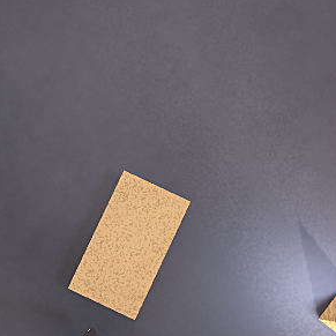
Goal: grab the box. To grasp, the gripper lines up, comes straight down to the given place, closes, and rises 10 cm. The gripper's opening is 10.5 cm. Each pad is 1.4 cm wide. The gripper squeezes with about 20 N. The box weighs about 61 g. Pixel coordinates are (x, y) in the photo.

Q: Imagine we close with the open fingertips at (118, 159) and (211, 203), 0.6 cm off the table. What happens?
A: The fingers miss it, and close on air.
